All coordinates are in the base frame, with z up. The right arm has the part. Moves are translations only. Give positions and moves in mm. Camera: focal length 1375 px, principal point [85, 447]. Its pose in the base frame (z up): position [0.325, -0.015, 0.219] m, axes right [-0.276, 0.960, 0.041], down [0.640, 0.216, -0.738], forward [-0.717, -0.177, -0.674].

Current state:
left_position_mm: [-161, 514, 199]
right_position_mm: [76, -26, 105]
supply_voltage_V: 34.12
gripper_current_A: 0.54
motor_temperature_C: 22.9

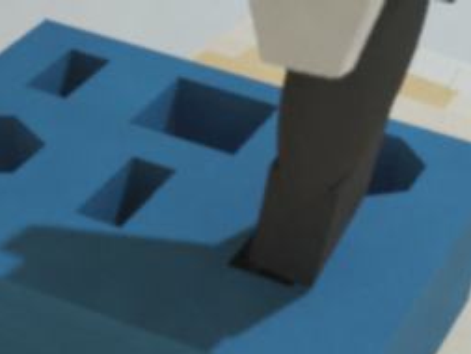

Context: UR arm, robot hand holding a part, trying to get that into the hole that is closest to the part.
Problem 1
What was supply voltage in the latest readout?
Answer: 34.12 V
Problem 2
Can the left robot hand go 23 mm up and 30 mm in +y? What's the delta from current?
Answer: [0, 30, 23]
